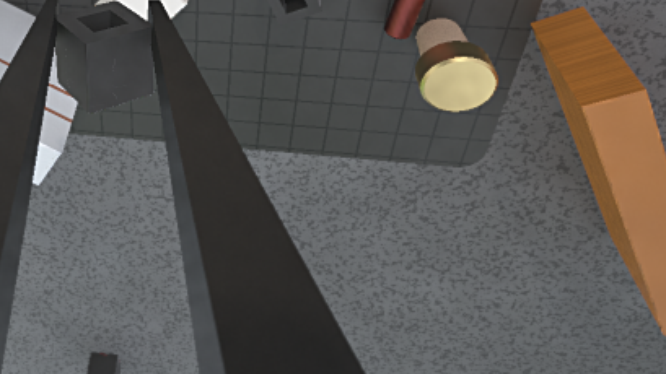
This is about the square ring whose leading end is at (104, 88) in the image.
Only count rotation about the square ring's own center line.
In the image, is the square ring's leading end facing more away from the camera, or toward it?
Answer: Away
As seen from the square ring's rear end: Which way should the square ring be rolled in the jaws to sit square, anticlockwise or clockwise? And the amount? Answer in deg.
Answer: Clockwise, 29°
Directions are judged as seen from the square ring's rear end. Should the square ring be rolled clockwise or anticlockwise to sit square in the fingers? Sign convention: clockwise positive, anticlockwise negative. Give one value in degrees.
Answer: +29
